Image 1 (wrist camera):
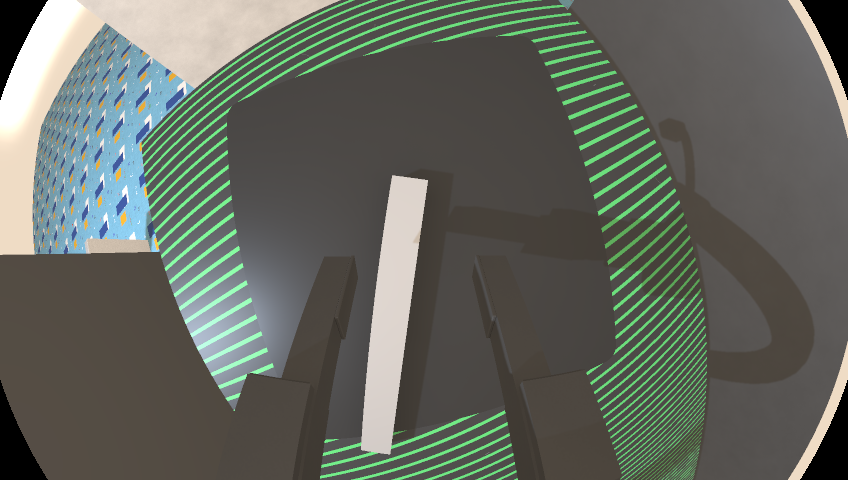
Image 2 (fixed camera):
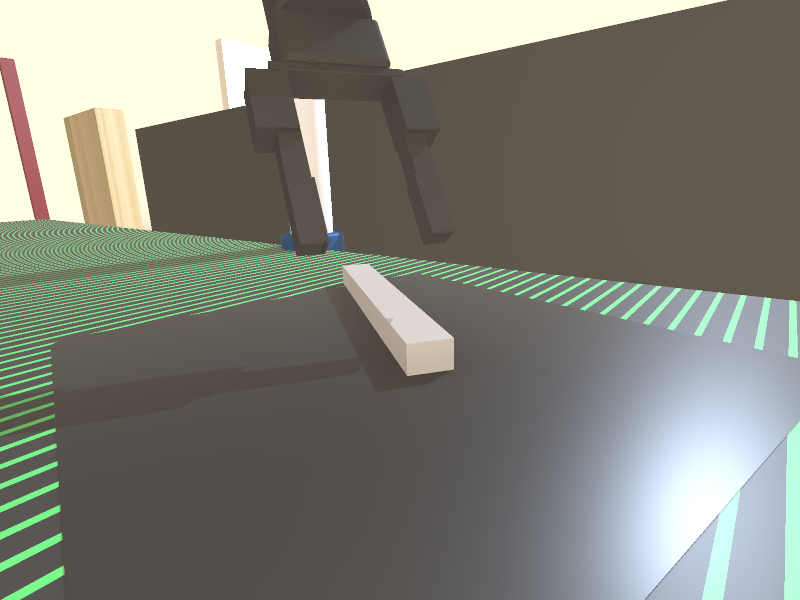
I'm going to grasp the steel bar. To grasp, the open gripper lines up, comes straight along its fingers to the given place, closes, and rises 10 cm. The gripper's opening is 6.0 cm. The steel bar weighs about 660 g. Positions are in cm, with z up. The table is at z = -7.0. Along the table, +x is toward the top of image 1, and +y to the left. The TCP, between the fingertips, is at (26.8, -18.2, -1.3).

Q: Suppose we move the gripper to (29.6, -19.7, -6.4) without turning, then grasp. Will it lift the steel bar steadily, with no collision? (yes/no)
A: no

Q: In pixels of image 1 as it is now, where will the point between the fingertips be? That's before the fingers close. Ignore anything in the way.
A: (436, 220)

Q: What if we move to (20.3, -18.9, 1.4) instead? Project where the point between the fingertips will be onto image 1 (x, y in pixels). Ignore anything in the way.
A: (431, 409)

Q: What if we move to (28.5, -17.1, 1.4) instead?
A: (387, 230)
